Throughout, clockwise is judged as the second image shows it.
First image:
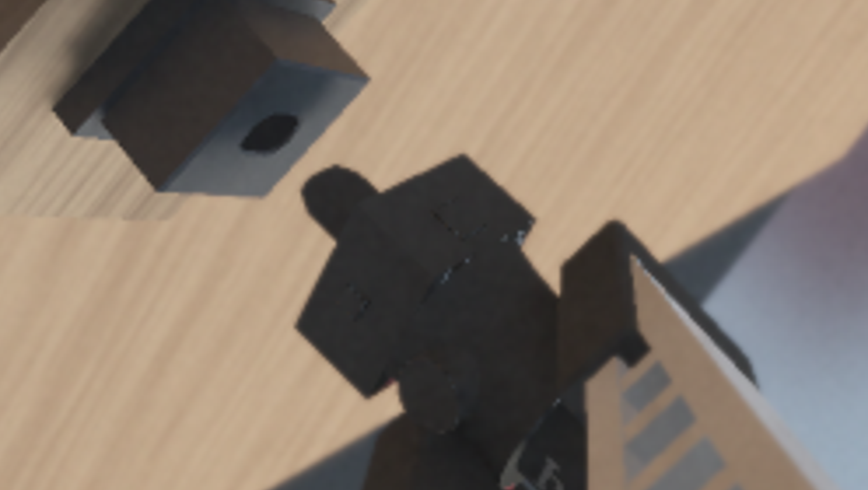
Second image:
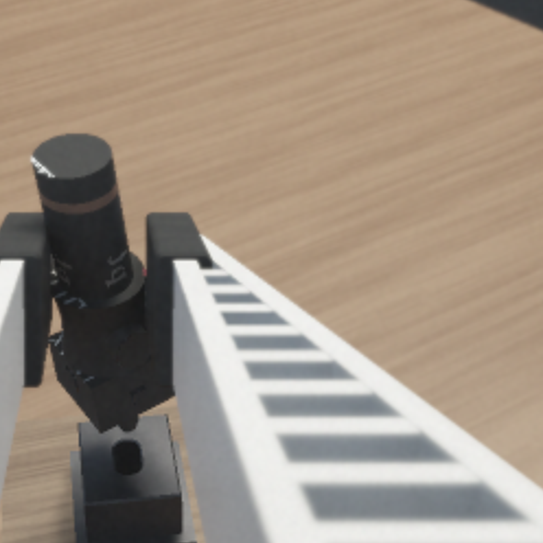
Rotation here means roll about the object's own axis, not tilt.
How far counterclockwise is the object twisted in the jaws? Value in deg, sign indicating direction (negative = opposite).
+28
